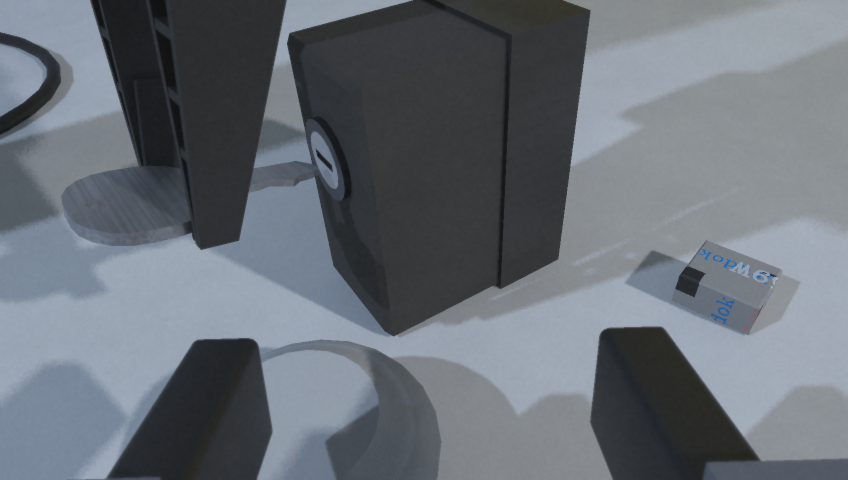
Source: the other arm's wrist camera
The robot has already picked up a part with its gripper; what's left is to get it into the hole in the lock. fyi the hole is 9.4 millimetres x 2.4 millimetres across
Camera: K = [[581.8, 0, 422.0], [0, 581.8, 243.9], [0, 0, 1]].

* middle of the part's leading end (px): (315, 169)
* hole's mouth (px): (324, 160)
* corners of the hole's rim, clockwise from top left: (315, 148), (331, 164), (333, 173), (317, 156)
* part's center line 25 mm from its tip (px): (215, 188)
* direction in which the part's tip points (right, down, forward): [0.77, -0.24, 0.59]
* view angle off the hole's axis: 74°
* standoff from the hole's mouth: 3 mm
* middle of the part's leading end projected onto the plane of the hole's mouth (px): (326, 165)
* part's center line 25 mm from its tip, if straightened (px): (216, 206)

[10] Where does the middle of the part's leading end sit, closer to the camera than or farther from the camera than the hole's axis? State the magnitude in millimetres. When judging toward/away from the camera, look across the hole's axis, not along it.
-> 0 mm

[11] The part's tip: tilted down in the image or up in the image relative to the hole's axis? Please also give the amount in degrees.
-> 8° down

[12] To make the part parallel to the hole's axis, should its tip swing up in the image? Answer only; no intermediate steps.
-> yes

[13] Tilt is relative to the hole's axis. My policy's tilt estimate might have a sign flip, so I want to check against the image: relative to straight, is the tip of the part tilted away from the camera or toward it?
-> The tip is tilted away from the camera.

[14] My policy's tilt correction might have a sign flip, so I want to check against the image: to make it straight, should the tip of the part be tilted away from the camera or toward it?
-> The tip should be tilted toward the camera.

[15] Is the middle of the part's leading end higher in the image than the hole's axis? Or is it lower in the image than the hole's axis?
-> lower

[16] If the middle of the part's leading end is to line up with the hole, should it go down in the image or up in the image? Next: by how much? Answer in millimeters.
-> 1 mm up
